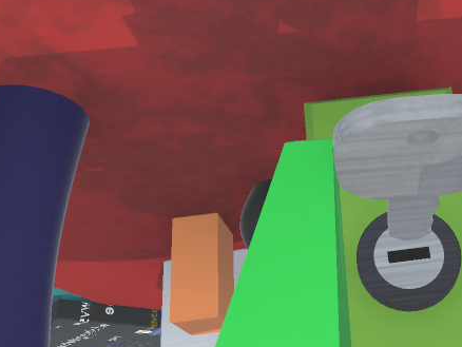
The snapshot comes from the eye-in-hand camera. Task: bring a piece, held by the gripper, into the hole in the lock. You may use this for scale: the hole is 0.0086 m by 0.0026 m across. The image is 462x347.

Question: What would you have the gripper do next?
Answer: Roll the piece 2.3° counterclockwise, as seen from its back end. Then push it straight in.
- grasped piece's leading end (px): (410, 234)
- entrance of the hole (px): (408, 254)
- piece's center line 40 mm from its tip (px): (421, 120)
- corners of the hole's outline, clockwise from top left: (387, 251), (428, 246), (430, 258), (388, 263)
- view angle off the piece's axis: 20.5°
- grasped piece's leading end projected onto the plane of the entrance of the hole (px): (408, 254)
